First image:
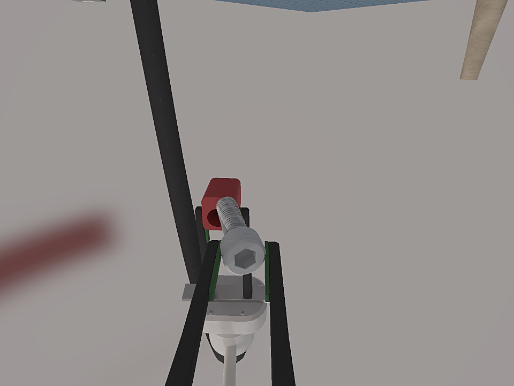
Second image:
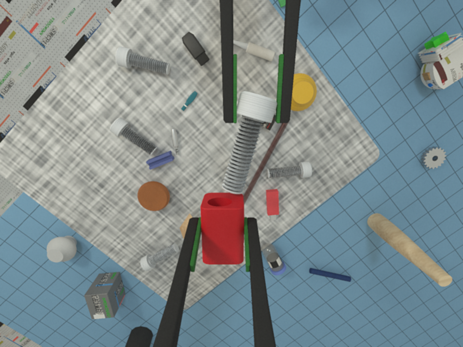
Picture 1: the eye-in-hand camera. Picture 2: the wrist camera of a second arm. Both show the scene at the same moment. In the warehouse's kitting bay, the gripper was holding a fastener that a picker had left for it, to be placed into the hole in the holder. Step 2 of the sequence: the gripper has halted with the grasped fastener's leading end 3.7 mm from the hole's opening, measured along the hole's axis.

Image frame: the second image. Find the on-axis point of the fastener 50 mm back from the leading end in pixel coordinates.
x=252, y=121

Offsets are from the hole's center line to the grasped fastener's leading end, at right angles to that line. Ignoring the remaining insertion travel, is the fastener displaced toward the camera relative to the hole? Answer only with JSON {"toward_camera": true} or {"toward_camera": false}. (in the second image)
{"toward_camera": false}

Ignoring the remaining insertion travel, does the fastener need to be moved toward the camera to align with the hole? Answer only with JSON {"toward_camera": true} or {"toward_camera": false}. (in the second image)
{"toward_camera": true}

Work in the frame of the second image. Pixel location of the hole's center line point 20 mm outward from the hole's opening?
x=219, y=172

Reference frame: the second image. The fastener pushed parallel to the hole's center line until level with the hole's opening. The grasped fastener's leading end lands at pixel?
x=232, y=194

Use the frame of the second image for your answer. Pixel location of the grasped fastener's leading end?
x=232, y=189

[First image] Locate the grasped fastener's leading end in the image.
x=226, y=205

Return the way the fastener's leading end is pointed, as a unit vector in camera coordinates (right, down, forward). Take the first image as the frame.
[-0.27, -0.41, 0.87]

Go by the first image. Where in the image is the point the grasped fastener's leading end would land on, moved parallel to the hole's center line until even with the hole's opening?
x=226, y=203

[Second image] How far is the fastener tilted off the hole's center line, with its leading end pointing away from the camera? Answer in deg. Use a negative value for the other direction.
1

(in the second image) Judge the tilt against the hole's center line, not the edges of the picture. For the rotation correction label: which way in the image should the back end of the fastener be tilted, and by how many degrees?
Left, 16°

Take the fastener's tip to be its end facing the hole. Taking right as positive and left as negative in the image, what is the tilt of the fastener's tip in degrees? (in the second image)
-16°

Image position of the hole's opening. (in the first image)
x=217, y=218

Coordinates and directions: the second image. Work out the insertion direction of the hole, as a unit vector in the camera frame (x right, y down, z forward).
[0.00, 0.97, 0.26]

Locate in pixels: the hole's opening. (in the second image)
x=219, y=201

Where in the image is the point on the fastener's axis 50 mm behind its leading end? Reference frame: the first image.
x=239, y=242

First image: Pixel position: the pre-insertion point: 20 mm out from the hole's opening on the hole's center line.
x=213, y=231

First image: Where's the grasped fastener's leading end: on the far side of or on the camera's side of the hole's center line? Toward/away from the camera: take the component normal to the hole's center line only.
Camera's side

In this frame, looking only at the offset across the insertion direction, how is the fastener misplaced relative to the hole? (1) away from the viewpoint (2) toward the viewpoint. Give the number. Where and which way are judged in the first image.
2
